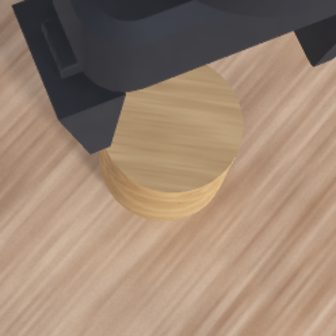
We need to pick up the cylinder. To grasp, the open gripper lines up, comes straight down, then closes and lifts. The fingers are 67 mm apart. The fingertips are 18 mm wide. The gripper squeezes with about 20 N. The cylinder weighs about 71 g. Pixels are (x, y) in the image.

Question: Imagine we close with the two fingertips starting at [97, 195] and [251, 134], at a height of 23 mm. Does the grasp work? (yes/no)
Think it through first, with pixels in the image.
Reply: Way in: clear.
The fingers overlap it by 31 mm from their tips.
Width at the pads: 53 mm
Once gripped, the pads press on it head-on.
Weight: about 71 g
Center of mass: [166, 141], 9 mm horizontally from the middle of where it's gripped
The pads can hold that.
Answer: yes
